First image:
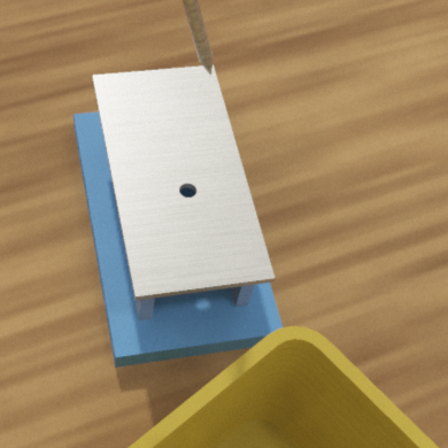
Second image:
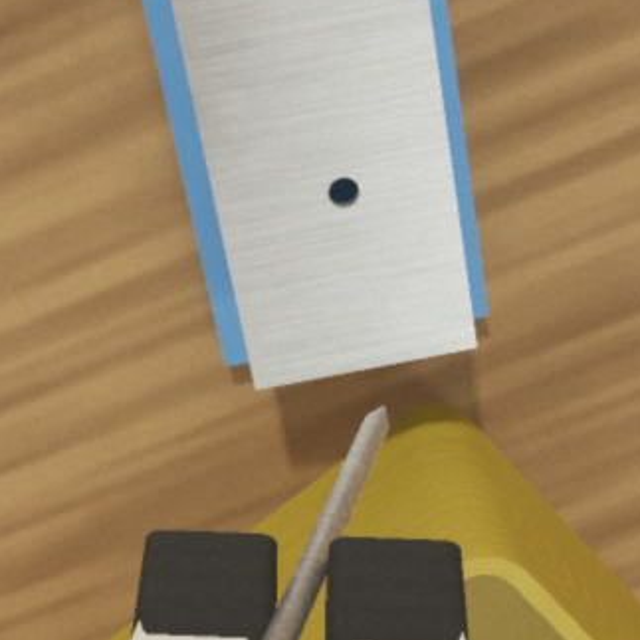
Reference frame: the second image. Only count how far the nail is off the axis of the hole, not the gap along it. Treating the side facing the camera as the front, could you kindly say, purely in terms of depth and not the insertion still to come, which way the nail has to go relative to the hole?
Toward the front

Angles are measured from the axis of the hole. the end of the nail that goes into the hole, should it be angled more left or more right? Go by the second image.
left

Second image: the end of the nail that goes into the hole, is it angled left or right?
right

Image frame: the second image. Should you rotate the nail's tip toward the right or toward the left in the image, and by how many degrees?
Toward the left, 17°

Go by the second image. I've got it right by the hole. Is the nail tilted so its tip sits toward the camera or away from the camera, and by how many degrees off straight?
Tip away from the camera, 7°

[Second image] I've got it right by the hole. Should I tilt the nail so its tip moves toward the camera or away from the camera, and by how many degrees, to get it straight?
Tip toward the camera, 7°

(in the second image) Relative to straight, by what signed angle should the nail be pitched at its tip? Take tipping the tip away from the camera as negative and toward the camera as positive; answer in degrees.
+7°

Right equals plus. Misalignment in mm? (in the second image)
-2.3 mm

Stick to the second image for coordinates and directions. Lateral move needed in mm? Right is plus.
2.3 mm

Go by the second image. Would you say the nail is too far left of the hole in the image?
Yes
